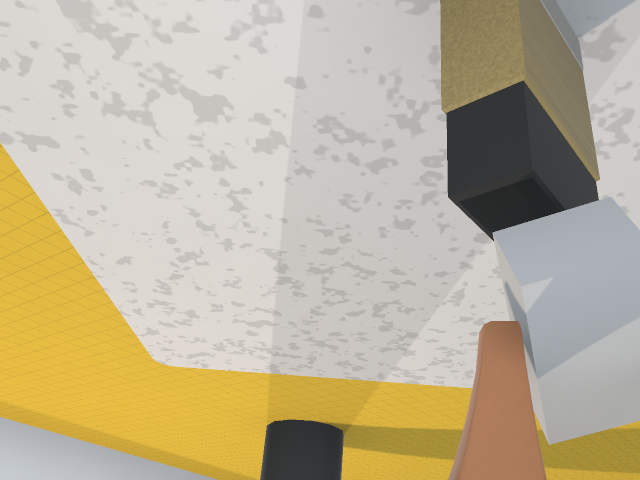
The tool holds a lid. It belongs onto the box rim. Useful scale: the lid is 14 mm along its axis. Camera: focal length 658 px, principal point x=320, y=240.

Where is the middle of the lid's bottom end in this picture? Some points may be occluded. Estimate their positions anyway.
x=561, y=300

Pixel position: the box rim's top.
x=532, y=231

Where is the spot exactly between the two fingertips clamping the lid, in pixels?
x=583, y=325

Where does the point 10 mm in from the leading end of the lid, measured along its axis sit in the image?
x=586, y=341

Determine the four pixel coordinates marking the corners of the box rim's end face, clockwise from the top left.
x=447, y=197, x=532, y=168, x=608, y=261, x=533, y=279

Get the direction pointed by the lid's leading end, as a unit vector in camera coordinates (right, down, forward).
[-0.09, -0.57, 0.81]

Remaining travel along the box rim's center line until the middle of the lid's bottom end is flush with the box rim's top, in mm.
10 mm

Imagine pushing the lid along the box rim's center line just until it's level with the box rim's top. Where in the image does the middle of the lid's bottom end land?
x=555, y=247

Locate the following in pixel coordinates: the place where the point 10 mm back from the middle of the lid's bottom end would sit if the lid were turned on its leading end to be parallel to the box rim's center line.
x=567, y=356

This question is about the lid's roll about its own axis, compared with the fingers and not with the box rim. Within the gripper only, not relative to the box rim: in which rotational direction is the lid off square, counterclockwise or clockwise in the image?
Counterclockwise

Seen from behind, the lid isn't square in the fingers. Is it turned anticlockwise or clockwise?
anticlockwise

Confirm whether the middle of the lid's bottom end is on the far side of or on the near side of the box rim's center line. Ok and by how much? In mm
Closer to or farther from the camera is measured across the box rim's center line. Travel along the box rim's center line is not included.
6 mm to the far side

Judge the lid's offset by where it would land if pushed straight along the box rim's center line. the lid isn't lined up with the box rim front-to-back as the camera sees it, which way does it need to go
forward, toward the camera

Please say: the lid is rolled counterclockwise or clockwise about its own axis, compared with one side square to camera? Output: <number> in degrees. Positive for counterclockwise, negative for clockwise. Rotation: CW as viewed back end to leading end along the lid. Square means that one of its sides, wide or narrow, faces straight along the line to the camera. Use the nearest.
-16

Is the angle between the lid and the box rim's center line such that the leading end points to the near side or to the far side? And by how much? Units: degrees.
21 deg to the far side

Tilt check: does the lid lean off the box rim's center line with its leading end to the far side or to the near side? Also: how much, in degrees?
21 deg to the far side

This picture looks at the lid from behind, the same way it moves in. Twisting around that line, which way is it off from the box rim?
Clockwise.

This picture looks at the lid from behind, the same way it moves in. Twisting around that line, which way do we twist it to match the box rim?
Counterclockwise.

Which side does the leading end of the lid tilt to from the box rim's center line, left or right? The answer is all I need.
Left

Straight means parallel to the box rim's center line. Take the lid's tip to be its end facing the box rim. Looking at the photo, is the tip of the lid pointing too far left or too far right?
It's pointing too far left.
